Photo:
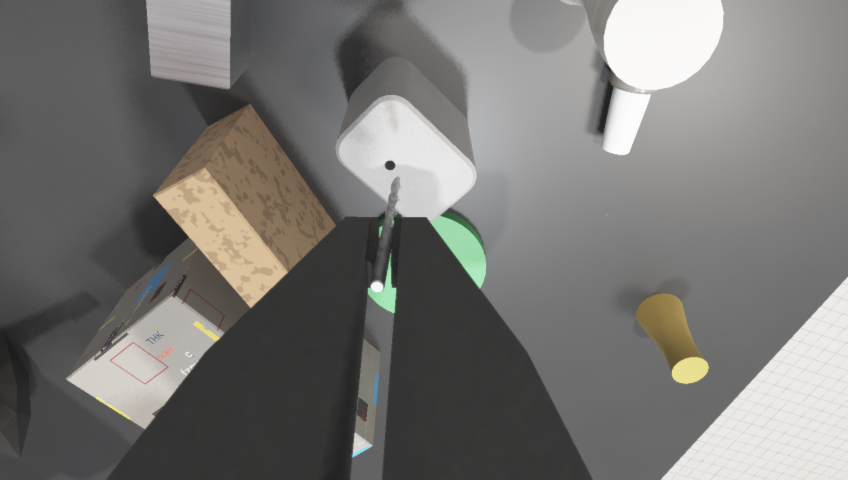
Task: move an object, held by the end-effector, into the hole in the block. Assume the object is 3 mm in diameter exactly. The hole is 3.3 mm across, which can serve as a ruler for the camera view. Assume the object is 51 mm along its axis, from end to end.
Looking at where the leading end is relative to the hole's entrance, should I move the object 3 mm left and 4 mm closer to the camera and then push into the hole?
No. That move goes the wrong way. Tilt the object's rear end 3 degrees right and 2 degrees farther from the camera, pivoting on its leading end. Shift the object 3 mm left and 4 mm farther from the camera. Then slide it straight in.
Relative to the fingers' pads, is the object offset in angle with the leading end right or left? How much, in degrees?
Right, 3 degrees
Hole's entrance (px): [390, 165]
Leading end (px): [397, 181]
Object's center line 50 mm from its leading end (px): [377, 284]
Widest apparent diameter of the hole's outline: 11 px
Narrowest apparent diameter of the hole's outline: 10 px
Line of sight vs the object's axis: 25 degrees
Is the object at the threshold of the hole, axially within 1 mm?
No
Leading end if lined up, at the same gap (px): [387, 193]
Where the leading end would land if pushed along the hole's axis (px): [399, 154]
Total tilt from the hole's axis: 4 degrees
